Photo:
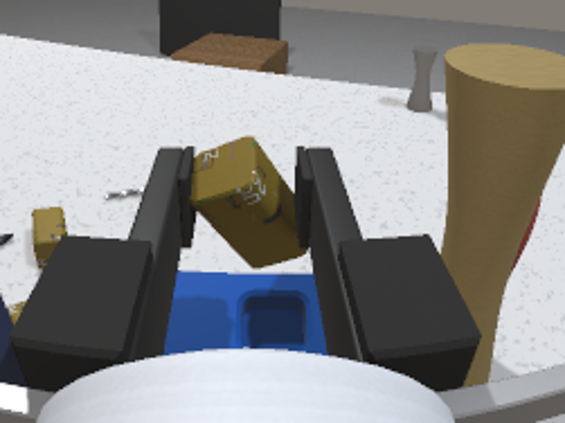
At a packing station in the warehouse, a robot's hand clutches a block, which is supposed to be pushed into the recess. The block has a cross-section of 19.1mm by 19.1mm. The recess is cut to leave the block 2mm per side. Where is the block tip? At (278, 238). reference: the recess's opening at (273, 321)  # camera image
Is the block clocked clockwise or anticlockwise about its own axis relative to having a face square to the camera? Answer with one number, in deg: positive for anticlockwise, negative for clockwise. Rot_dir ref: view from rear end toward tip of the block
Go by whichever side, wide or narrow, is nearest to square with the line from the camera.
-29
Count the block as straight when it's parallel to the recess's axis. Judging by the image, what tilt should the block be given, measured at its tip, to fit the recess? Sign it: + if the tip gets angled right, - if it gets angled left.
-27°
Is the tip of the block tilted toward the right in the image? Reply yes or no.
yes
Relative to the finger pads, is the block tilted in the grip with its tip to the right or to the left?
right
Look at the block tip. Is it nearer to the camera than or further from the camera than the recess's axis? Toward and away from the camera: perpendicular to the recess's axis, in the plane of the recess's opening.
further
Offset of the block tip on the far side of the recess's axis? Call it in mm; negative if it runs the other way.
8.5
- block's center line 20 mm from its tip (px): (248, 201)
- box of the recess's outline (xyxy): [239, 293, 307, 350]
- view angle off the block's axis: 42°
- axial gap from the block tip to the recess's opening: 42.9 mm
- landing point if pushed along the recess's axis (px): (273, 301)
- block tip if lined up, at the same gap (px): (280, 262)
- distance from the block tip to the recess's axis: 8.5 mm
